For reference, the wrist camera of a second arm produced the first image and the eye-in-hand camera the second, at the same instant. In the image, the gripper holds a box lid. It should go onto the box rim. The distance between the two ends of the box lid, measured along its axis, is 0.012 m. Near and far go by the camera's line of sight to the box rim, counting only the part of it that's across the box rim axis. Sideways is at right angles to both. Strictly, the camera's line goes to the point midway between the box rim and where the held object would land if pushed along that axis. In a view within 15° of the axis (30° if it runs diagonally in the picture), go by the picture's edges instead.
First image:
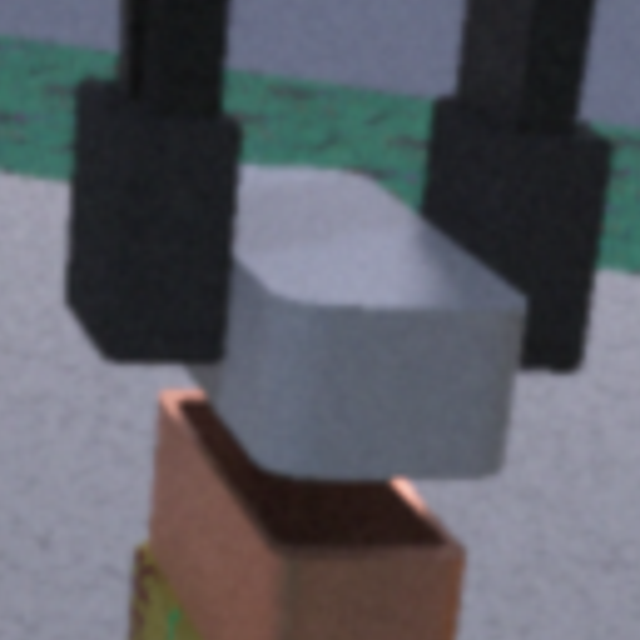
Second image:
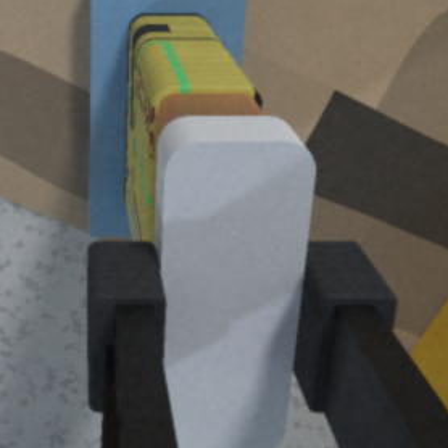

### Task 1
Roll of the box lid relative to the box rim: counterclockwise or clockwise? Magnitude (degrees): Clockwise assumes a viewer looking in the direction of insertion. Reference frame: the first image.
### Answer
0°

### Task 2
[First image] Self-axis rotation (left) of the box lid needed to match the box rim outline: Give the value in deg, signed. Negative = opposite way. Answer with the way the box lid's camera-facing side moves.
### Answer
0

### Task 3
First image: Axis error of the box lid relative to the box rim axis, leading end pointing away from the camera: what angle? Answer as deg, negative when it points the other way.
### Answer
0

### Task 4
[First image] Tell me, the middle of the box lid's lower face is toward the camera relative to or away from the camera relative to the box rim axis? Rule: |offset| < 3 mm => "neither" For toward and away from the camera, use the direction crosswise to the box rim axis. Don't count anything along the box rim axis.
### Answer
neither

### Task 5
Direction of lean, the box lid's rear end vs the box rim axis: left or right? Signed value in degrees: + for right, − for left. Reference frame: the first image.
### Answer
0

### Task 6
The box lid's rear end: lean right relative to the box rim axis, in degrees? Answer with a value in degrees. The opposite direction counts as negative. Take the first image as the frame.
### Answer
0

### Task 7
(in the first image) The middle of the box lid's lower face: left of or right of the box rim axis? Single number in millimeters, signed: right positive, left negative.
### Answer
0.0

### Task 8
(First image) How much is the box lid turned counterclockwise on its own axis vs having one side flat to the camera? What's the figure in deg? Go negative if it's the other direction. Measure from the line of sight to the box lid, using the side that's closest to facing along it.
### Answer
16

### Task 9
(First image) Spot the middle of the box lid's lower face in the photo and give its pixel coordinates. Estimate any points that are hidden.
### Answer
(309, 387)

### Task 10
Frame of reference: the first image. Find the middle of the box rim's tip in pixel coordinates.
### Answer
(301, 467)

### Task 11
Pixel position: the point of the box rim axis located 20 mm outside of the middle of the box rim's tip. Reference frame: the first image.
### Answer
(327, 209)

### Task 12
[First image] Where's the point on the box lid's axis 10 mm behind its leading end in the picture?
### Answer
(322, 257)

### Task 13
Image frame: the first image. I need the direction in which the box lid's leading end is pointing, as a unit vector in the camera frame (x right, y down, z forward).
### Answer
[-0.09, 0.91, 0.42]

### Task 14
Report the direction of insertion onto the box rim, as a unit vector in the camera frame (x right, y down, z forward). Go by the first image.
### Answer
[-0.09, 0.91, 0.42]

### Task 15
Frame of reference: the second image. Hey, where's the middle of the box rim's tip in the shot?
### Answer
(210, 255)

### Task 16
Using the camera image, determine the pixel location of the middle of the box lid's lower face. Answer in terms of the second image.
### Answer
(216, 272)

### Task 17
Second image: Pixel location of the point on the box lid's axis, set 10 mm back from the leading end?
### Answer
(226, 304)

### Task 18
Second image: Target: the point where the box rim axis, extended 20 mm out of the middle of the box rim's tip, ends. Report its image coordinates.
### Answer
(231, 316)

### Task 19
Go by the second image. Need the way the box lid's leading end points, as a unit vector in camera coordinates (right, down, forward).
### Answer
[0.00, -0.44, 0.90]

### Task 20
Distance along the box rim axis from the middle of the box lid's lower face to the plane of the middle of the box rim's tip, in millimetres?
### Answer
6.4 mm

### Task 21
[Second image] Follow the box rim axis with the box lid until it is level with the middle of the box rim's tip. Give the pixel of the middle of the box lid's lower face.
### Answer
(210, 255)

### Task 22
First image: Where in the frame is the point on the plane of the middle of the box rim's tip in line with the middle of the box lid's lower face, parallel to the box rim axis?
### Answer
(301, 467)

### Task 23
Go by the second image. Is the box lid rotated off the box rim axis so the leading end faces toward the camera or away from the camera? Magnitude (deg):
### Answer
0°

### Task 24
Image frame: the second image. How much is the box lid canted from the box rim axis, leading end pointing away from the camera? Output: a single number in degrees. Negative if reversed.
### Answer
0
